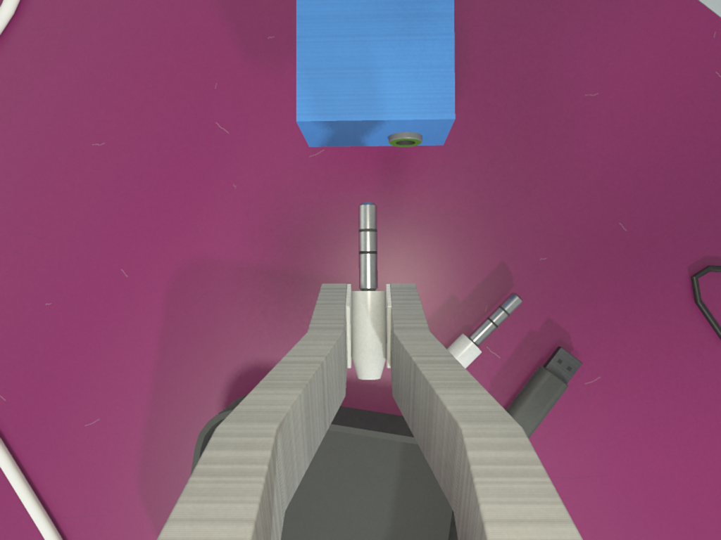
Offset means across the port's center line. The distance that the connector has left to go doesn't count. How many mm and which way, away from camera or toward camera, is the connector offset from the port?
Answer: 3 mm toward the camera.
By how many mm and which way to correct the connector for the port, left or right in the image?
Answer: 13 mm right
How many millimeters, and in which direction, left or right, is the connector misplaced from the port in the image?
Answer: 13 mm, left
